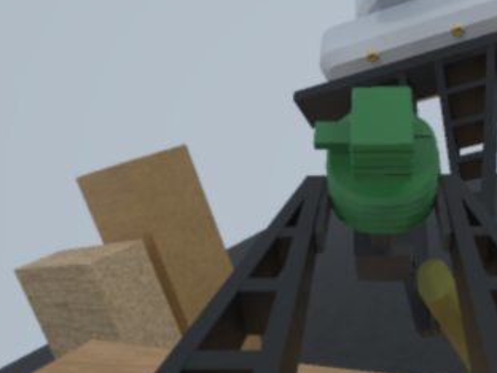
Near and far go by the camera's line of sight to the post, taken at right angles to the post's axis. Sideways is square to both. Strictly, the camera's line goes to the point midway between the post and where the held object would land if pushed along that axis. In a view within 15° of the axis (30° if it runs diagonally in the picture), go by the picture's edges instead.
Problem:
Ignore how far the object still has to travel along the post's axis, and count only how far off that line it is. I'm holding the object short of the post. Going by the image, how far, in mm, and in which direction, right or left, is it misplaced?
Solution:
7 mm, left
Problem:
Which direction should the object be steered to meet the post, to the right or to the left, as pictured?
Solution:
It should be steered to the right.
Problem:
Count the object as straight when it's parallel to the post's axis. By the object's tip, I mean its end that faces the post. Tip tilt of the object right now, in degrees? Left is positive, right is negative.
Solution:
+17°
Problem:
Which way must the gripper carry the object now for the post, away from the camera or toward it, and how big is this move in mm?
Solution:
Toward the camera, 12 mm.
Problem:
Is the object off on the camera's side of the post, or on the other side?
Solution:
the other side
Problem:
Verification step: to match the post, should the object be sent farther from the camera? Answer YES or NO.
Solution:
NO
